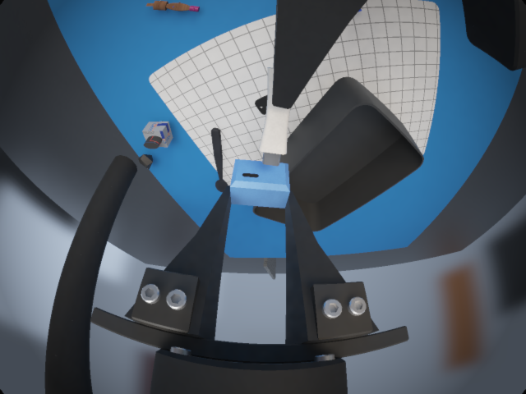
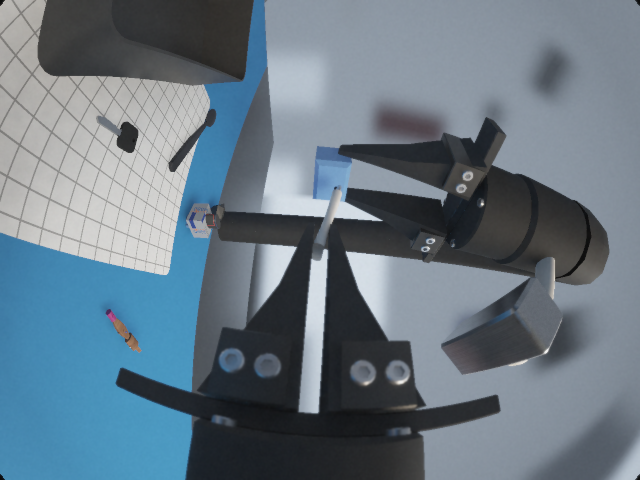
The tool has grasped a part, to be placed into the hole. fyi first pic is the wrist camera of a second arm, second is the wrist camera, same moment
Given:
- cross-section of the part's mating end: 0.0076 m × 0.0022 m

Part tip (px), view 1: (270,164)
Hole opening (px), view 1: (250,175)
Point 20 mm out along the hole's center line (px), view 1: (252,141)
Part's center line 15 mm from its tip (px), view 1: (275,132)
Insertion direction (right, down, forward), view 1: [-0.08, 0.60, 0.80]
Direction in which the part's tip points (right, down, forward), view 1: [-0.10, 0.75, 0.65]
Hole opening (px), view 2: (335,191)
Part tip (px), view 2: (338,190)
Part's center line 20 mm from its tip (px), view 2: (329,217)
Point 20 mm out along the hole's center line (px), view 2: (335,217)
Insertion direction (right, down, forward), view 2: [0.06, -0.78, 0.62]
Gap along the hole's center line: 8.9 mm
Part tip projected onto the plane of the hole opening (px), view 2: (338,179)
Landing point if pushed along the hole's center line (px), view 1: (268,177)

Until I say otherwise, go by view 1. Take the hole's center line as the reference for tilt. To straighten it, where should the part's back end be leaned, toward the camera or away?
It should be leaned toward the camera.

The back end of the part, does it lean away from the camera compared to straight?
Yes

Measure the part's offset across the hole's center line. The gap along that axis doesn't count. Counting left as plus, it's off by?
-8.6 mm

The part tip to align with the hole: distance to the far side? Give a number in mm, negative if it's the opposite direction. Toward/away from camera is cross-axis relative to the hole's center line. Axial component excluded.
0.3

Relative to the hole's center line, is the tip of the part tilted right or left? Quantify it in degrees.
0°
